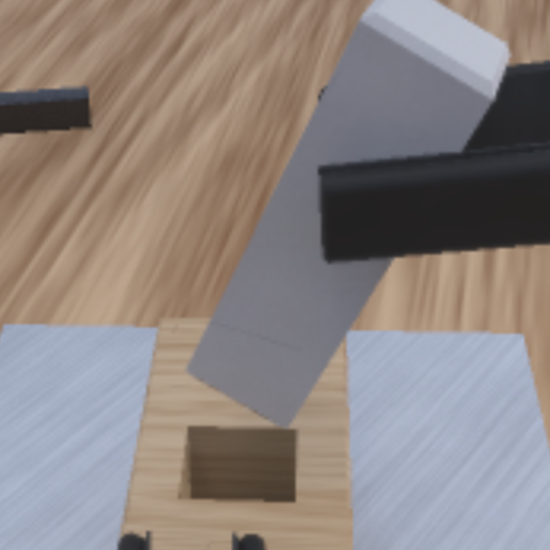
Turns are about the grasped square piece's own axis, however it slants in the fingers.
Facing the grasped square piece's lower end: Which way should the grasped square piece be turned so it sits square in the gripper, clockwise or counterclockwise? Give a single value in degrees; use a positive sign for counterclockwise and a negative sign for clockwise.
-14
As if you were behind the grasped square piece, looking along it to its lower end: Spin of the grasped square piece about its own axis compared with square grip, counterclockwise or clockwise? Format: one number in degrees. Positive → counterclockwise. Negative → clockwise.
-14
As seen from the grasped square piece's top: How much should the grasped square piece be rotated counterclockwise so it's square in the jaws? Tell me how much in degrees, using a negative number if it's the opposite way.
+14
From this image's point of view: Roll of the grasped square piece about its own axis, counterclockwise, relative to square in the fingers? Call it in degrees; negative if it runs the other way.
-14
